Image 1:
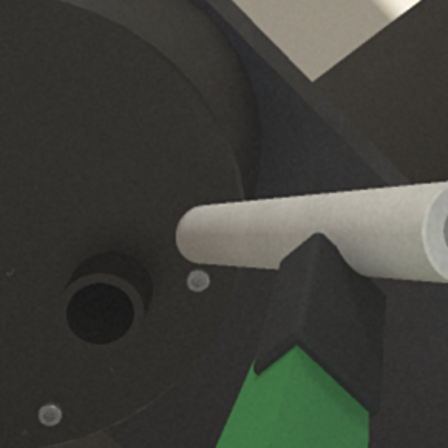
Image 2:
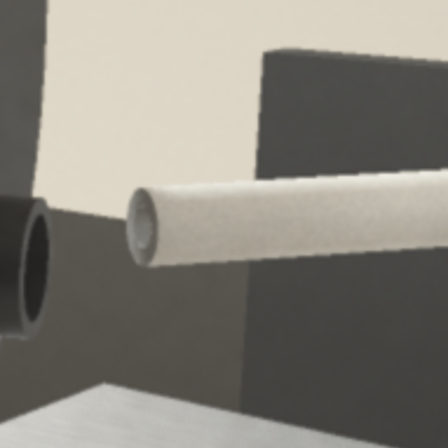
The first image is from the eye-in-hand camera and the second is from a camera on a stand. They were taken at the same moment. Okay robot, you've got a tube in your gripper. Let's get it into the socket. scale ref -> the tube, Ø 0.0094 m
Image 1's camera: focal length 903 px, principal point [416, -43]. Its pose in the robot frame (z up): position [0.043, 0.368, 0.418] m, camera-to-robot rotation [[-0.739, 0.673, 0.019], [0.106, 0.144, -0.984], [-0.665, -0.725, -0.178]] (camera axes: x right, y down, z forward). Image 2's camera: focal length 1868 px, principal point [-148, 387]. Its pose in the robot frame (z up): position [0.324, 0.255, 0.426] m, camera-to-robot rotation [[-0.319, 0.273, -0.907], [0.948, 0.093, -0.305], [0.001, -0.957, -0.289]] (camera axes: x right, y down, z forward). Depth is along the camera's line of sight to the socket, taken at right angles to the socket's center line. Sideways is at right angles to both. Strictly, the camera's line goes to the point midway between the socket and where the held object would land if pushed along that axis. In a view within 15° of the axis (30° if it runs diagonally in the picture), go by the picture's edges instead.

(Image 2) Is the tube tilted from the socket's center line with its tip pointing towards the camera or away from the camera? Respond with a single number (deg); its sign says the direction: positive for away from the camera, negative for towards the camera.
-33.0
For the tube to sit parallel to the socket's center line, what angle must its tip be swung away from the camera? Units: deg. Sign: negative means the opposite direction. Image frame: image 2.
+33.0
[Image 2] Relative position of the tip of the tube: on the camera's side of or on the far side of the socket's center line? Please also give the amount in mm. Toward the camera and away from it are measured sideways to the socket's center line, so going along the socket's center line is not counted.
25.5 mm to the far side
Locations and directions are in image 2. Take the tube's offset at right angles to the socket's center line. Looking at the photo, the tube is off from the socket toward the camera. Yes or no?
No
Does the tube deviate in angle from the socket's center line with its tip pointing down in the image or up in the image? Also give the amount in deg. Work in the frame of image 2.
7.3° down
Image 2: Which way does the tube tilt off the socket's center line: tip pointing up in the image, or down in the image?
Down
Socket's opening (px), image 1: [100, 313]
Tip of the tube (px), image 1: [203, 234]
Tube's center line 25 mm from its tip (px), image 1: [253, 233]
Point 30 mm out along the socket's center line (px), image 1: [51, 422]
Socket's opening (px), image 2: [36, 268]
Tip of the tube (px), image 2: [142, 227]
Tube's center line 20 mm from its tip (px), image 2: [293, 217]
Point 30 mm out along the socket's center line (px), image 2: [321, 289]
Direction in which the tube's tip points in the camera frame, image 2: [-0.97, 0.08, -0.25]
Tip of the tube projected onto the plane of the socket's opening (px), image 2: [86, 223]
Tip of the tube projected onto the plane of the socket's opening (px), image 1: [208, 217]
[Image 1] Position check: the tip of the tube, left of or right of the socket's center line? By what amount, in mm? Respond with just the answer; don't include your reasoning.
11.9 mm right
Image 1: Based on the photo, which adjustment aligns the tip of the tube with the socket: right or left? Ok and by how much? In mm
11.9 mm left
